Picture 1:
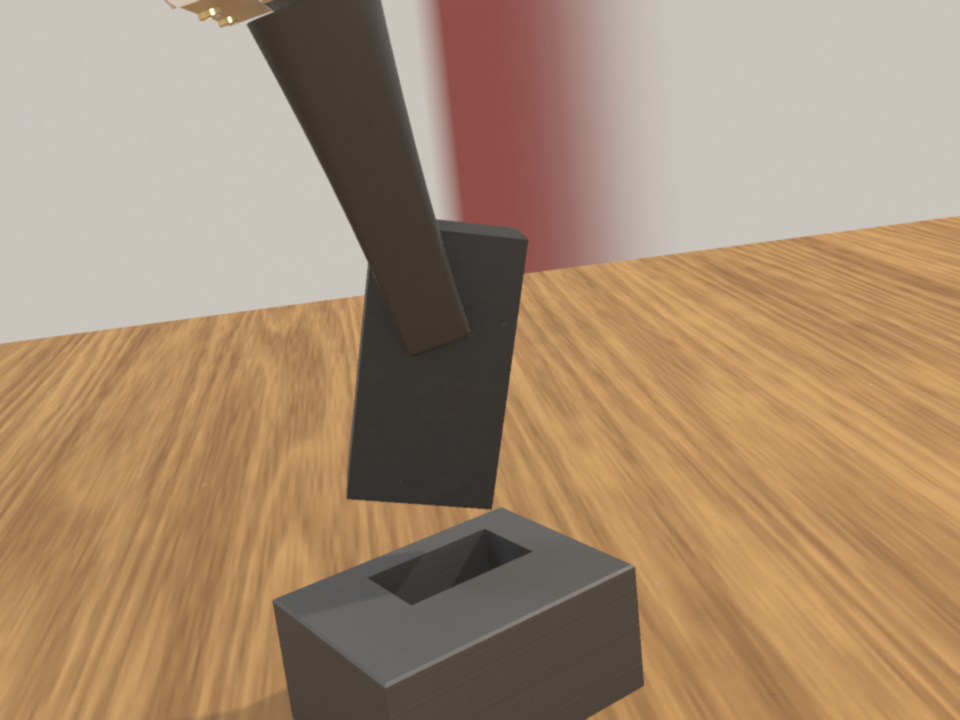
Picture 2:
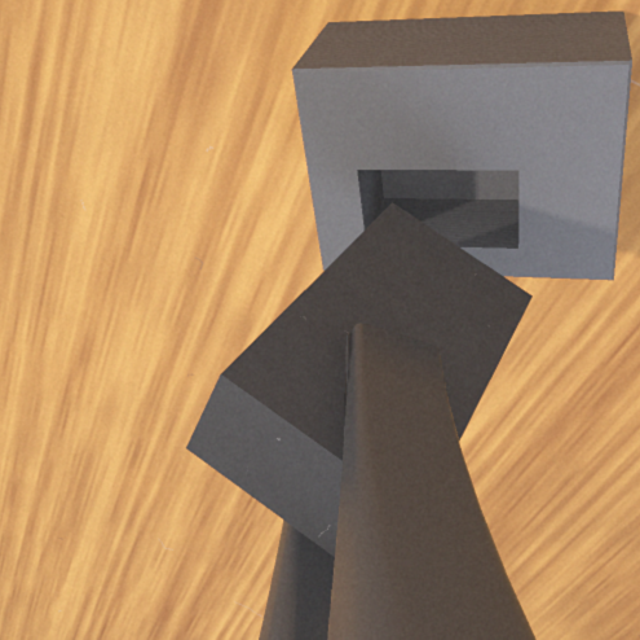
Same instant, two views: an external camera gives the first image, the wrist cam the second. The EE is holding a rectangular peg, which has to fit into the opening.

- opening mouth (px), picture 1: (450, 564)
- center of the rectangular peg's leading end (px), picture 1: (417, 489)
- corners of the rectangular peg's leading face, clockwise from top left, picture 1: (347, 470), (483, 480), (492, 509), (346, 499)
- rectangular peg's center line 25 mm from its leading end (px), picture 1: (428, 397)
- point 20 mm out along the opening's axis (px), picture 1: (441, 493)
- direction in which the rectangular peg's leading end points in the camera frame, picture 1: [-0.12, 0.96, 0.24]
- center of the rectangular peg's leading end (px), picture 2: (441, 280)
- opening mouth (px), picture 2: (438, 209)
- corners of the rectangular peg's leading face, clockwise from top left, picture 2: (392, 202), (533, 296), (488, 354), (357, 265)
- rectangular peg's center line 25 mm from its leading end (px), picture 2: (400, 337)
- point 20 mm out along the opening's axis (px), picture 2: (426, 254)
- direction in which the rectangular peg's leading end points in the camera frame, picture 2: [0.40, -0.44, 0.80]
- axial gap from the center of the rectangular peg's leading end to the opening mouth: 20.1 mm
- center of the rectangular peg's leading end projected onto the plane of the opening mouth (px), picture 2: (452, 232)
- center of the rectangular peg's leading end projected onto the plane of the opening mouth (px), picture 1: (427, 560)
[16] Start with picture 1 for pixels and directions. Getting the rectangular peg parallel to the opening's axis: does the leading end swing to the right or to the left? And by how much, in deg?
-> 13 degrees right
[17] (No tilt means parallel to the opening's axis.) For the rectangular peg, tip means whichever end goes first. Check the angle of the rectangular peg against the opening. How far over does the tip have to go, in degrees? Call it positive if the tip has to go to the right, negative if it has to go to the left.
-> +13°
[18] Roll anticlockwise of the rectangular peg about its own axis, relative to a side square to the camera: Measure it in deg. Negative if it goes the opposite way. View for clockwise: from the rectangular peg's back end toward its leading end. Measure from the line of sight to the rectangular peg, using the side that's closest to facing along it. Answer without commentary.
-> 6
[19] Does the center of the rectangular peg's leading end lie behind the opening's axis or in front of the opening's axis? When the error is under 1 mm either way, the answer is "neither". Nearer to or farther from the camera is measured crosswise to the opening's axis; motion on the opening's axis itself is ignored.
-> behind
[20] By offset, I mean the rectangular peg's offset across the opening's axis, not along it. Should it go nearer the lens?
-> Yes
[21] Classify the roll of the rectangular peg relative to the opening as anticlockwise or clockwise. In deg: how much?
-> 30 degrees clockwise
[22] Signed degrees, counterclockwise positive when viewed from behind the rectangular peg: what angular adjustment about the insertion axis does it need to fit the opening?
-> +30
